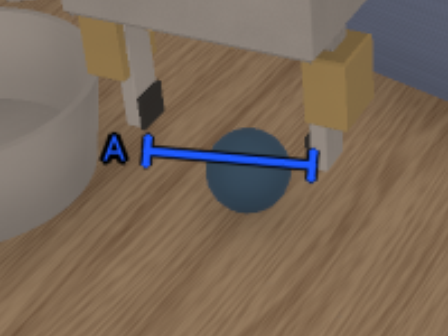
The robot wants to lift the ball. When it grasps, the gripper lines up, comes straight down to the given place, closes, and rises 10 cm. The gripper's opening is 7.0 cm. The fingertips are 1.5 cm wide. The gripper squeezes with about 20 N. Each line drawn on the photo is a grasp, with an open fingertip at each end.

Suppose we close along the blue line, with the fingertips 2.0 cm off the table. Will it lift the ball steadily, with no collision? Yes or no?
Yes
